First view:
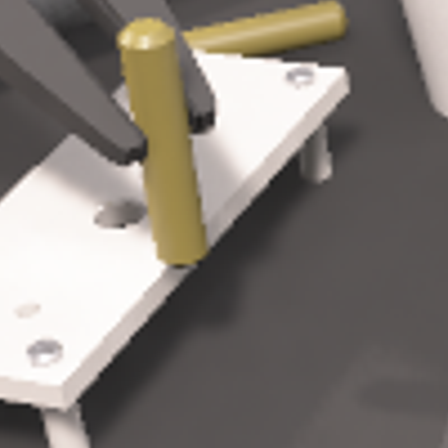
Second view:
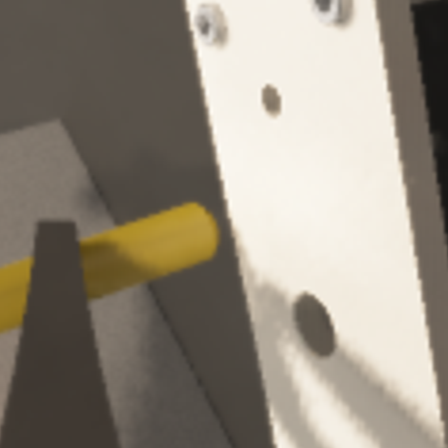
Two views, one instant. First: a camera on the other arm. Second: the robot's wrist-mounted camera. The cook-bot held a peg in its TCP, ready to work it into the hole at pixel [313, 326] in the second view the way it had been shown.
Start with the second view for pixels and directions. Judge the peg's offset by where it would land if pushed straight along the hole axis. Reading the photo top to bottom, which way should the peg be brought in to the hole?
Toward the bottom
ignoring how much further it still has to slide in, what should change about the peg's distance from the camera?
make it closer
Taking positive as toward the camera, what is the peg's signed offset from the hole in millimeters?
-13.5 mm
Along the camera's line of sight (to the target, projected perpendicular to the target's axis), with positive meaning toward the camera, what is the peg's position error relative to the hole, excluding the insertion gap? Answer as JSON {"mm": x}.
{"mm": -13.5}
